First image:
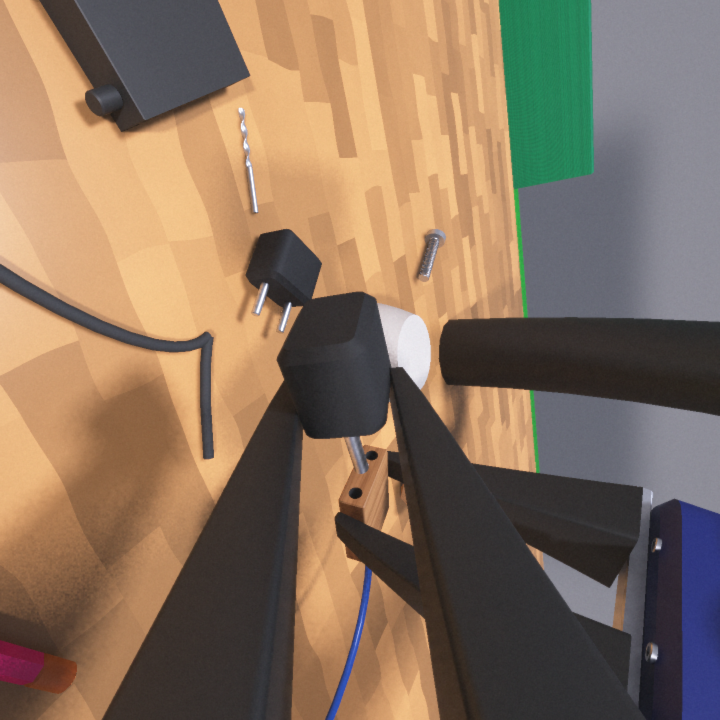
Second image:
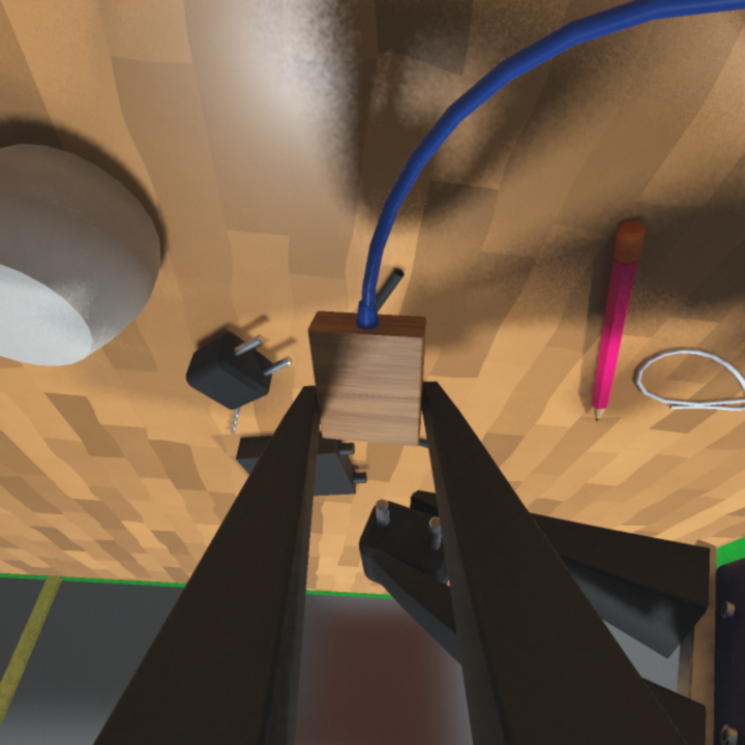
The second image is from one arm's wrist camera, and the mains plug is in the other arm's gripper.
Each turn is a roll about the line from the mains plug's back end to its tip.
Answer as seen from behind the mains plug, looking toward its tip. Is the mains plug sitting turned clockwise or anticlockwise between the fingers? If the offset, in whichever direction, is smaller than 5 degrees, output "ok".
Clockwise
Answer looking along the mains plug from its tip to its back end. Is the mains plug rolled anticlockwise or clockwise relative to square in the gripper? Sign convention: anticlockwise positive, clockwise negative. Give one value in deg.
10.4
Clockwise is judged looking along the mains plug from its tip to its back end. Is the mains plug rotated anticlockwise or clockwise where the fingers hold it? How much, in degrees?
Anticlockwise, 10.4 degrees
